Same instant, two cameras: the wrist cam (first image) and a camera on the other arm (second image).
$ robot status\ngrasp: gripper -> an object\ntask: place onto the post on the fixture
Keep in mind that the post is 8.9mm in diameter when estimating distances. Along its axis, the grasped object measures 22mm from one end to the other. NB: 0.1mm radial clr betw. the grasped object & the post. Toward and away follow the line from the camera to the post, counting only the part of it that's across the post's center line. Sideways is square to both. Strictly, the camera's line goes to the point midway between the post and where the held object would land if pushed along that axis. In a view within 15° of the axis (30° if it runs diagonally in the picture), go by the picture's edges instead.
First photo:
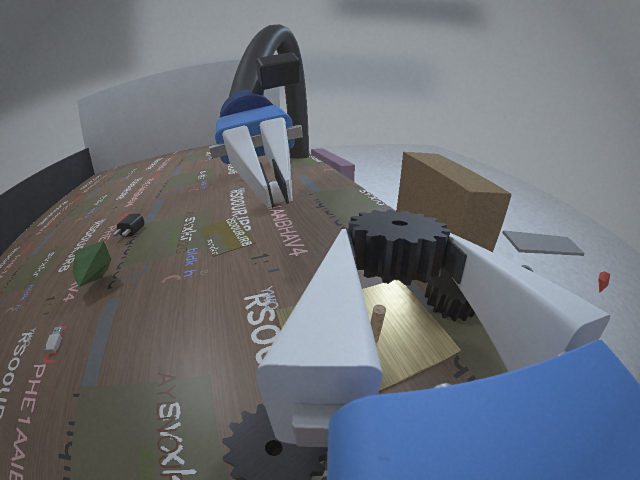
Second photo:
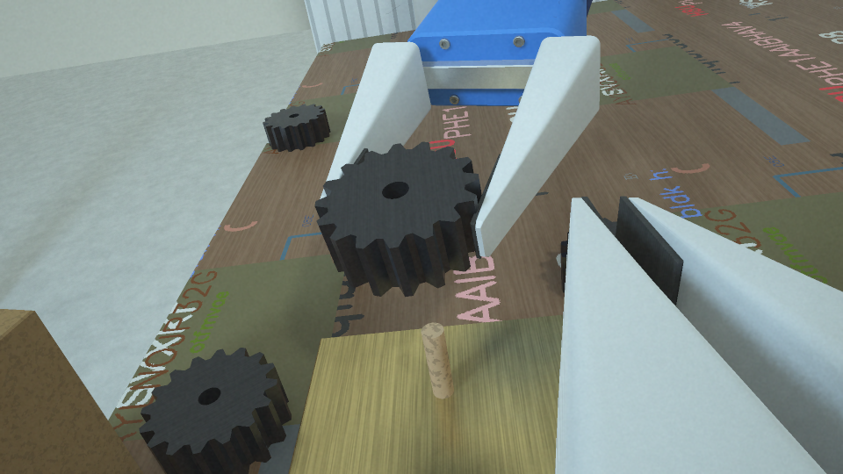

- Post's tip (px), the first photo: (379,309)
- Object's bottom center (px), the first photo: (395,259)
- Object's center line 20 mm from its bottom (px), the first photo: (399,225)
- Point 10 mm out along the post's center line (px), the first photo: (382,298)
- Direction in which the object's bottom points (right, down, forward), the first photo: [0.02, 0.92, 0.39]
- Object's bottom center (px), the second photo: (409,238)
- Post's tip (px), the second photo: (432,330)
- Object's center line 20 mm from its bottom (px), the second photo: (396,194)
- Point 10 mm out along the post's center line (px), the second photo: (428,310)
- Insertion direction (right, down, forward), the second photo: [0.15, 0.83, 0.54]
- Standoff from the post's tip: 41.6 mm
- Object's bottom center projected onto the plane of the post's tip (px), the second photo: (426,326)
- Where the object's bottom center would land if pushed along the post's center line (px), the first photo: (384,310)
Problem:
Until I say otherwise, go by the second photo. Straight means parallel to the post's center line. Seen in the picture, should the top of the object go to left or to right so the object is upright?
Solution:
right
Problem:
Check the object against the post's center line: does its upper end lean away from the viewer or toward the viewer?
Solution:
Toward
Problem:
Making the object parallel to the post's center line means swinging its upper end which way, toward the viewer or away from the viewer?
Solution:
Away
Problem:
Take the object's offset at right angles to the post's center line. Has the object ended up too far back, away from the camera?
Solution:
Yes
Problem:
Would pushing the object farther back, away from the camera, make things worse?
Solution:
Yes
